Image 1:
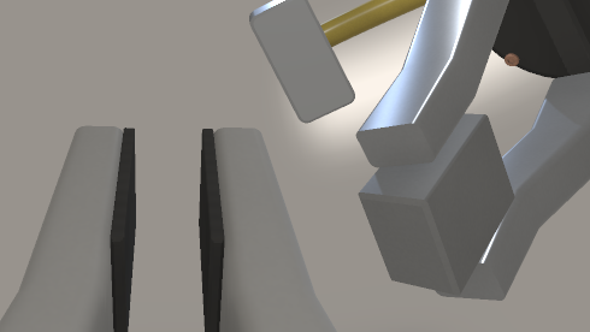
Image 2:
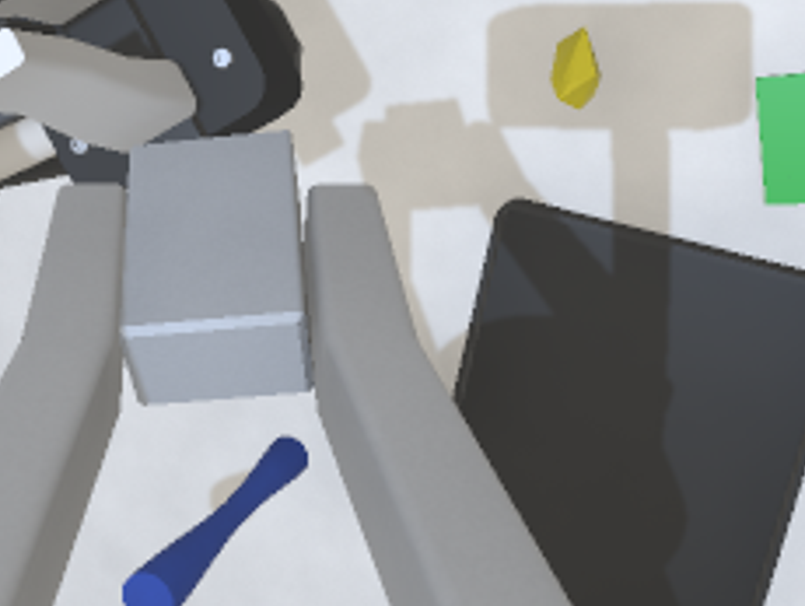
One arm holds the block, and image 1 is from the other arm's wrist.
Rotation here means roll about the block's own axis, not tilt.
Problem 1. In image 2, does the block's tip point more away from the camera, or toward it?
Away

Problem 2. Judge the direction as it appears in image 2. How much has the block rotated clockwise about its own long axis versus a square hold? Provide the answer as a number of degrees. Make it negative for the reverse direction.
-8

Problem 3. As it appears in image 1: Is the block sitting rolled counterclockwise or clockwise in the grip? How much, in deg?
8° clockwise

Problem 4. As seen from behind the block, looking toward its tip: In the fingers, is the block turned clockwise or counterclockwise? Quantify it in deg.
8° counterclockwise
